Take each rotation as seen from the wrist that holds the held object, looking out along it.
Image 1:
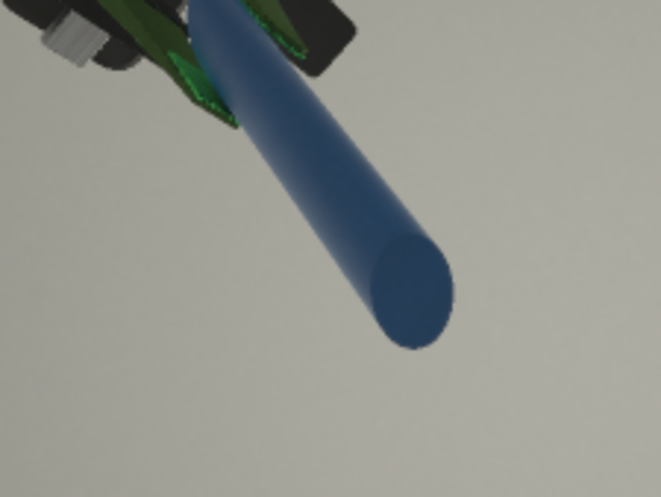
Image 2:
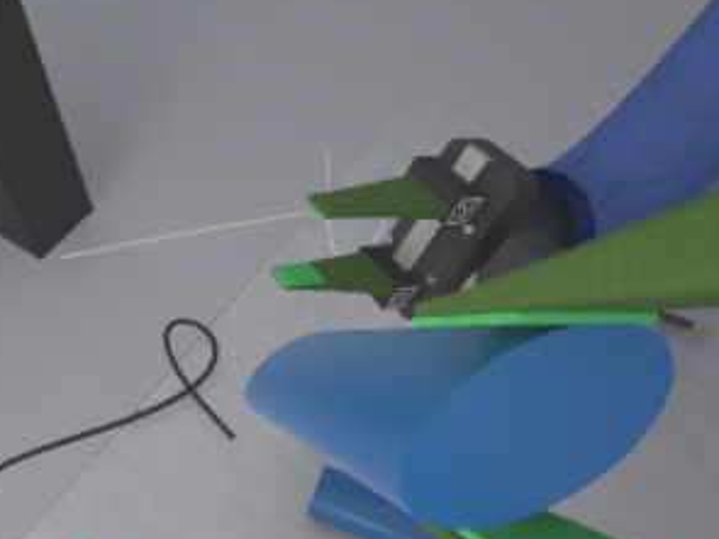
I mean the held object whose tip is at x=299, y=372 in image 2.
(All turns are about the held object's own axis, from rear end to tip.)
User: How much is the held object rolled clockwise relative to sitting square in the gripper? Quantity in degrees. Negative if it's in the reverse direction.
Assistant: -31
